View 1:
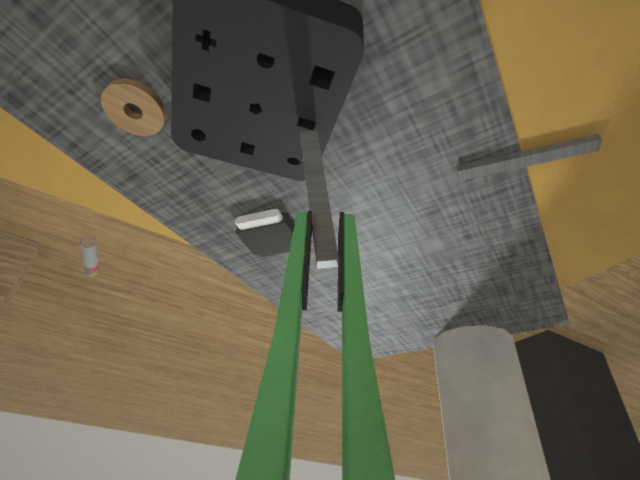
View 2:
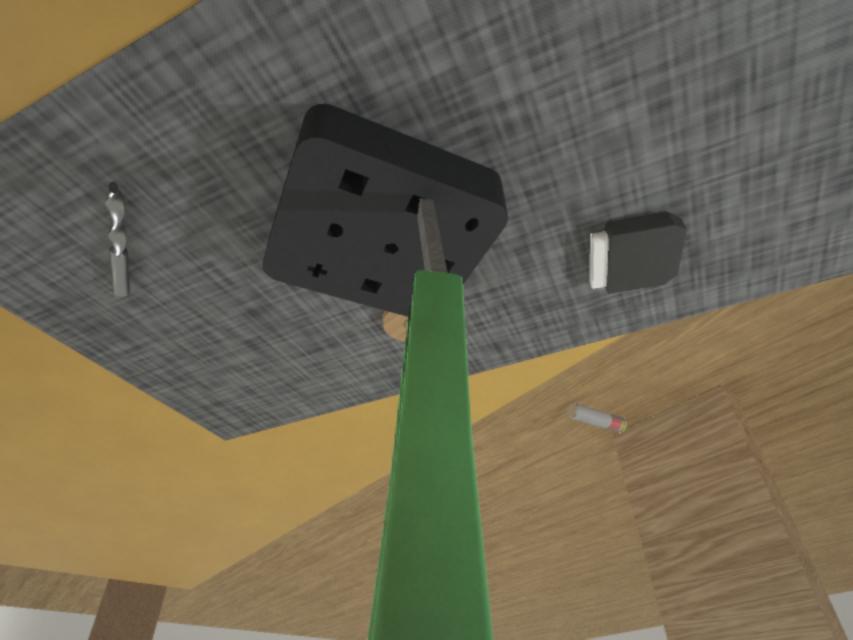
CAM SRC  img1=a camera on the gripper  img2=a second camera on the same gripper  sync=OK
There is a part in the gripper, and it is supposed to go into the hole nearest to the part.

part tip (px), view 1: (308, 135)
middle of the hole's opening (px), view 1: (306, 123)
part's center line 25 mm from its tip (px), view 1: (314, 174)
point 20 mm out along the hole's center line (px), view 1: (302, 152)
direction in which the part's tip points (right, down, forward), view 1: [-0.11, -0.81, 0.57]
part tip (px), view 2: (425, 209)
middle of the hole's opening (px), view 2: (415, 204)
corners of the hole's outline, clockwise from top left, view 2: (413, 194), (425, 198), (416, 214), (404, 210)
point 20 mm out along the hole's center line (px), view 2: (415, 241)
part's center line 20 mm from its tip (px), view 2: (430, 238)
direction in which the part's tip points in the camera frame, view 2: [-0.09, -0.65, 0.75]
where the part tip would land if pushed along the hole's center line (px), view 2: (425, 202)
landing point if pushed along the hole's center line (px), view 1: (309, 130)
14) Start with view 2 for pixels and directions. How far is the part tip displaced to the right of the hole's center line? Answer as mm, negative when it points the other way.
3.7
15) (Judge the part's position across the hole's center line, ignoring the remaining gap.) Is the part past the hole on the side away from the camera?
No
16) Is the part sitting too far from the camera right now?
No
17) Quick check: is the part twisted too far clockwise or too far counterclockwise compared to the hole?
counterclockwise
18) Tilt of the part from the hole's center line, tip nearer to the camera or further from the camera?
further
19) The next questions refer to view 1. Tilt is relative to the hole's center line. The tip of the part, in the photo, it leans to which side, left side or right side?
left
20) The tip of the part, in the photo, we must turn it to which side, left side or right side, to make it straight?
right
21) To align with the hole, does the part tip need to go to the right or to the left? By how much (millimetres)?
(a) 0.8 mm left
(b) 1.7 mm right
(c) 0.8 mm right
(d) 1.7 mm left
d
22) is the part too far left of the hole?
no
